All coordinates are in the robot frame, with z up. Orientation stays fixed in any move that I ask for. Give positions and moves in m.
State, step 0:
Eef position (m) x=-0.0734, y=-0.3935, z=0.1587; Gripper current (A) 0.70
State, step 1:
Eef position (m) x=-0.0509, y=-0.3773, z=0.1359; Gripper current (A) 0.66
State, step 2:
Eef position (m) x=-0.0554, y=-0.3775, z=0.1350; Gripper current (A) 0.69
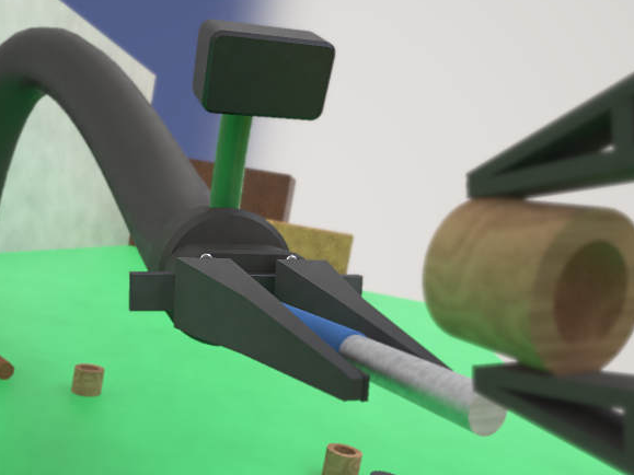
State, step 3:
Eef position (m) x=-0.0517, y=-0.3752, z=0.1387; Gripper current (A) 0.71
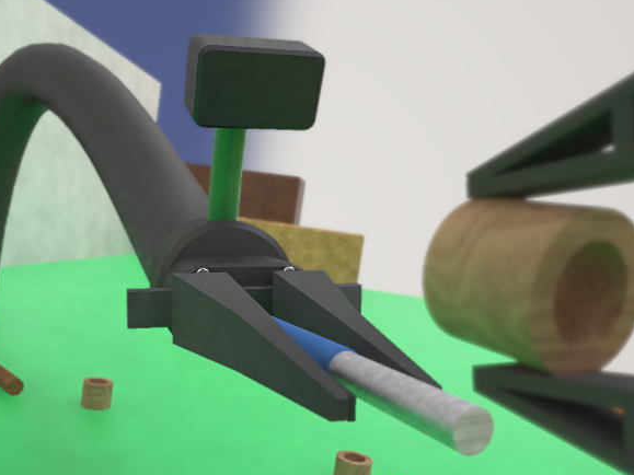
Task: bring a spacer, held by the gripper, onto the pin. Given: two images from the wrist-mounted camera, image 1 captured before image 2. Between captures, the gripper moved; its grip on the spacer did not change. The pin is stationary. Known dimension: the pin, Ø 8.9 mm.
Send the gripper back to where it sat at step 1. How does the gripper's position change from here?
x=0.0008, y=-0.0021, z=-0.0028
